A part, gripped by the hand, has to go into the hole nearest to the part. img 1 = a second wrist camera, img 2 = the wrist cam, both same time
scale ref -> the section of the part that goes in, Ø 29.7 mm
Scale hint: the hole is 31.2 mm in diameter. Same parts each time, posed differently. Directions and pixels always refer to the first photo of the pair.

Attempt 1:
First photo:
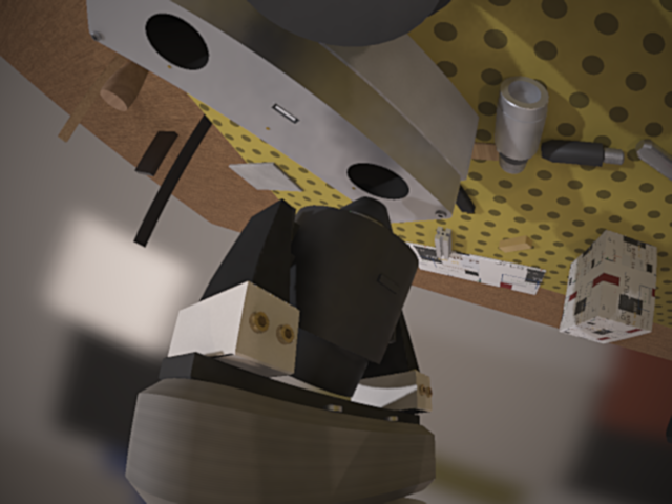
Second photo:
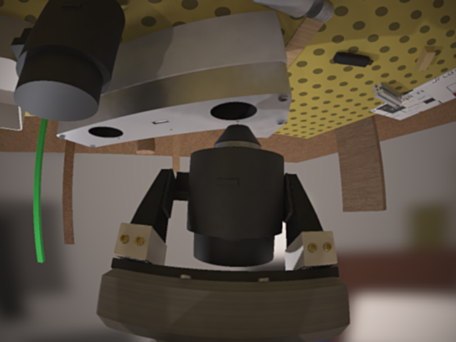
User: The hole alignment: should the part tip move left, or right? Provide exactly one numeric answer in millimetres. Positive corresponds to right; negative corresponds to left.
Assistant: -2

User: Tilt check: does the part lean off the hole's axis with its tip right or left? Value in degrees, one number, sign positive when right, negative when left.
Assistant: 3

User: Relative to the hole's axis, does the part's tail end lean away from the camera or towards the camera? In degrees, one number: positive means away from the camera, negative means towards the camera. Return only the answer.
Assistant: -3
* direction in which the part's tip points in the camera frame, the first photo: [0.41, -0.87, 0.28]

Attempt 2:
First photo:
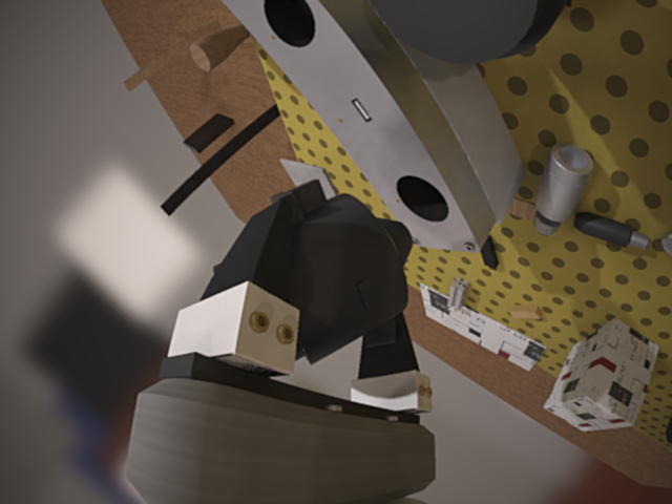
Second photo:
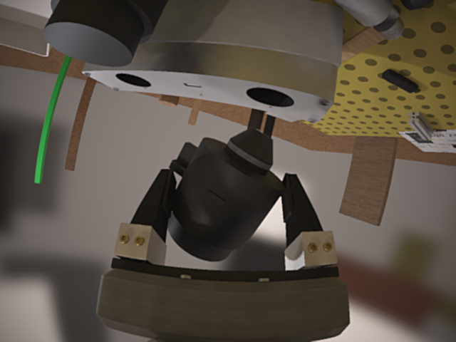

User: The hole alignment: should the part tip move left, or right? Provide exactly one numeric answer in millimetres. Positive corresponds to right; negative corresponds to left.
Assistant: -3

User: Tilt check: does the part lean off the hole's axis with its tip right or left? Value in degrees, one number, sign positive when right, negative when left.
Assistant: 21

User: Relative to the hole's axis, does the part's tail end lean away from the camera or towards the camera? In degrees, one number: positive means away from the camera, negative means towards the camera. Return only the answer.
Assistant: -2
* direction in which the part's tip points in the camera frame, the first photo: [0.86, -0.44, 0.26]

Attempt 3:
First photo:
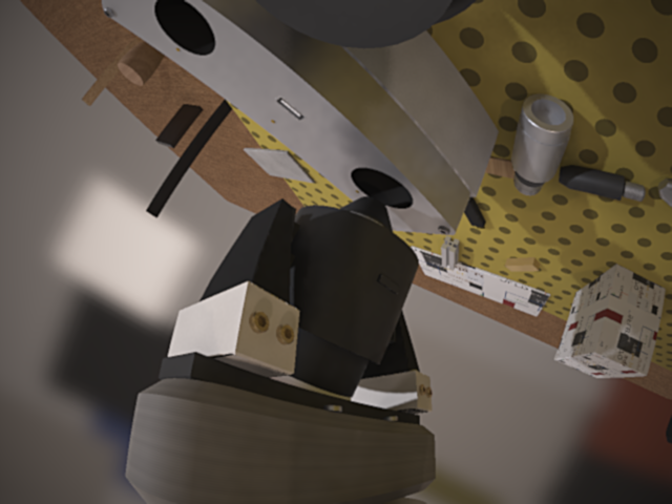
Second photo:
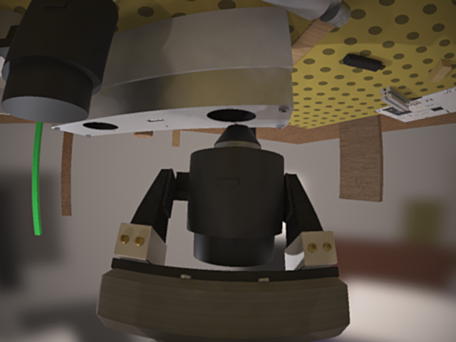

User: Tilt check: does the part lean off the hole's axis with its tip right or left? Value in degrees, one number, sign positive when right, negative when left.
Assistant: -4

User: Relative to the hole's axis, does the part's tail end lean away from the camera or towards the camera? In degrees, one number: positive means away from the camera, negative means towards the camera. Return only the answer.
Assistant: -5
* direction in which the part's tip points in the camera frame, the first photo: [0.41, -0.87, 0.28]

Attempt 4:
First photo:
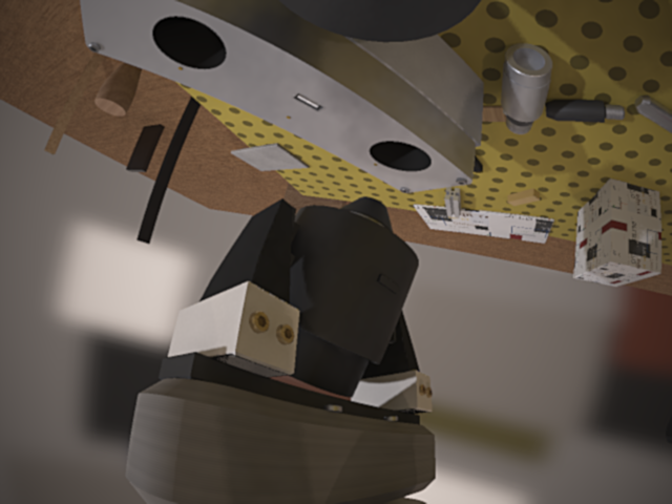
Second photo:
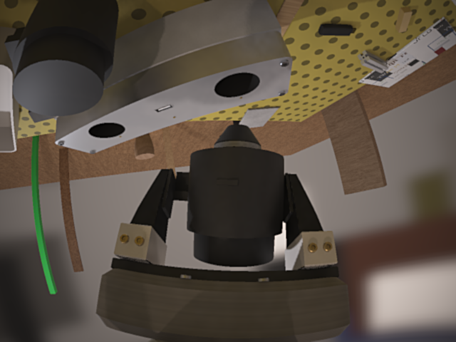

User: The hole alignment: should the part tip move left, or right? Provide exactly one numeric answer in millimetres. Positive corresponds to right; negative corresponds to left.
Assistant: 8

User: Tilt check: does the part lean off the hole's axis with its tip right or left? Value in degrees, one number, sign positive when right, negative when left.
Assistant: 10

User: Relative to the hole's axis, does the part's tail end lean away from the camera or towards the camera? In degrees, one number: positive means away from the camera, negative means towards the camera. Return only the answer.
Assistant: -10
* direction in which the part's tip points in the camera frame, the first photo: [0.41, -0.87, 0.28]
